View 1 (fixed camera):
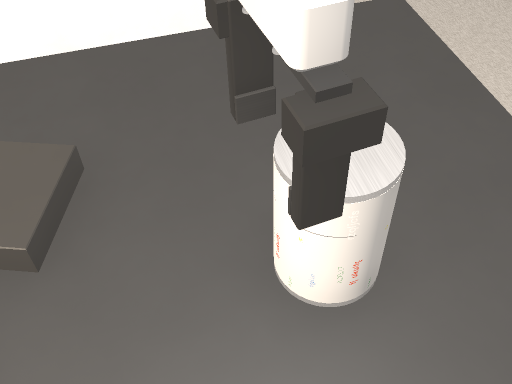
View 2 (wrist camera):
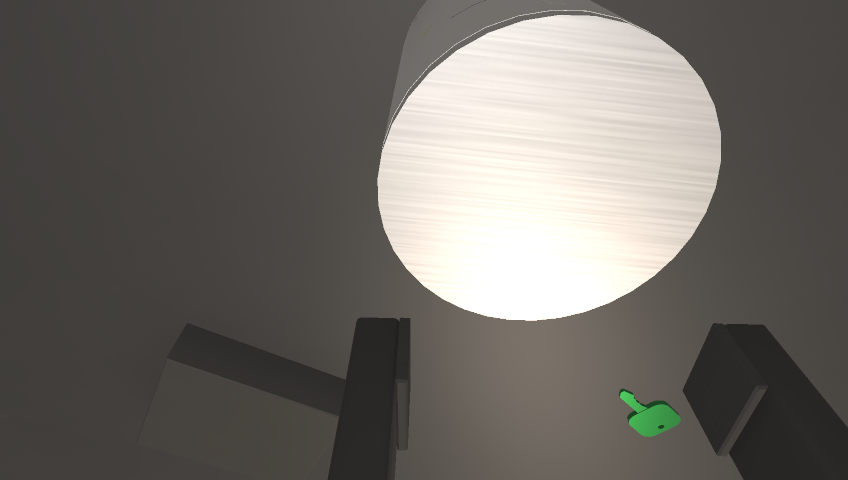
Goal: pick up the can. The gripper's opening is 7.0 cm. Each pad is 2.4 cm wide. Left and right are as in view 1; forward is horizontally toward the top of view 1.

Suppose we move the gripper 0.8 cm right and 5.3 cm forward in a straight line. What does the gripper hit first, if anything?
Nothing
